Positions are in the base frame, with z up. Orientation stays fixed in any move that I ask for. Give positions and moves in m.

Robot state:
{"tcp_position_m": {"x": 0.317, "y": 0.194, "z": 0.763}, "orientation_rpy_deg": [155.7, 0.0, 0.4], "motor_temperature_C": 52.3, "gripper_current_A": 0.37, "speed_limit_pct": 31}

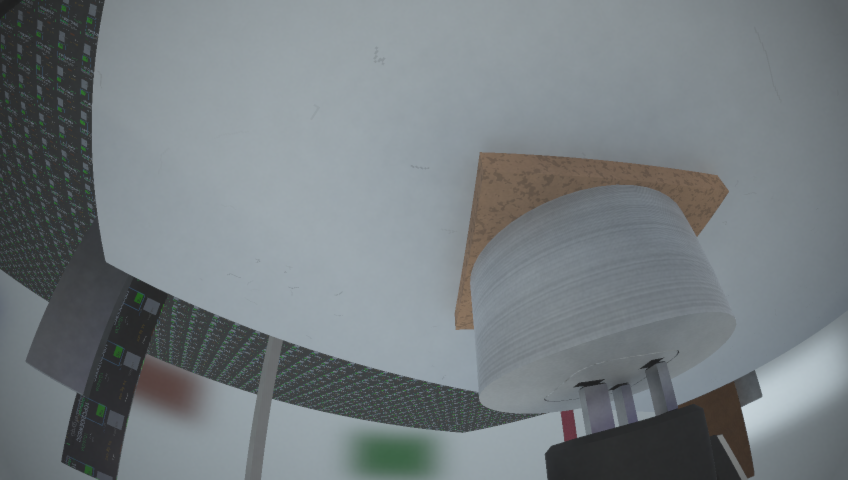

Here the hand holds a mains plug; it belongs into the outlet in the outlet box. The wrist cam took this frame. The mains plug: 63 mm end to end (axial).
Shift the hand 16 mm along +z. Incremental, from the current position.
{"x": 0.000, "y": 0.000, "z": 0.016}
